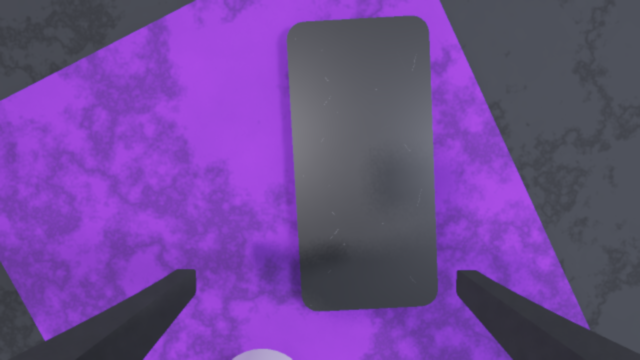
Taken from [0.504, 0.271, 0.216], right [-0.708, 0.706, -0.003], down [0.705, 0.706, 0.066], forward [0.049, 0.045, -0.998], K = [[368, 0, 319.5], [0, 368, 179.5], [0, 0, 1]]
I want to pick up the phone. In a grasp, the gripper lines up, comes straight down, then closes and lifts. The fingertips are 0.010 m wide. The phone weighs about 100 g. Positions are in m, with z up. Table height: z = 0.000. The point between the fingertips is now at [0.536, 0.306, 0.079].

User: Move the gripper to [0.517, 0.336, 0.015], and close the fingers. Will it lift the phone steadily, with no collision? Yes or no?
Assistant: No

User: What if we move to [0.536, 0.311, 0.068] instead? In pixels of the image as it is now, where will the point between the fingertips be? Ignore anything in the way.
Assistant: [334, 280]

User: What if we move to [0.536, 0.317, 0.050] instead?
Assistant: [341, 275]
